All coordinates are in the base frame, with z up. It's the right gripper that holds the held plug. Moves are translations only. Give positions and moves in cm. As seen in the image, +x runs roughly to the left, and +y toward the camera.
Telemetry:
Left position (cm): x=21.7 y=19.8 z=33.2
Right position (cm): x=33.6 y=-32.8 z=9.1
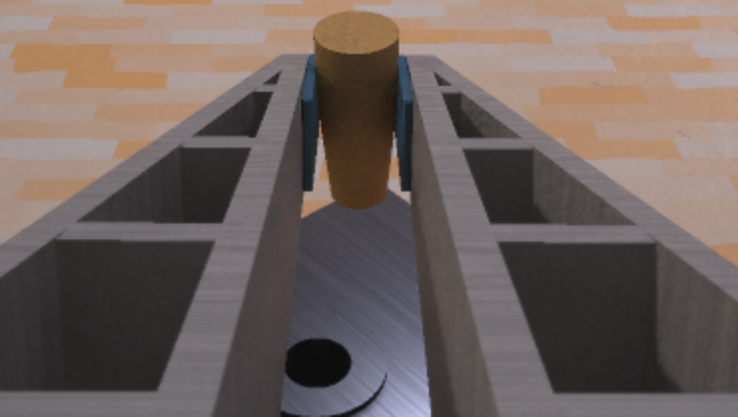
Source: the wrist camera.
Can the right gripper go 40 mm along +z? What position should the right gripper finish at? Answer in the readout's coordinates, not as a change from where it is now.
x=33.6 y=-32.8 z=13.1
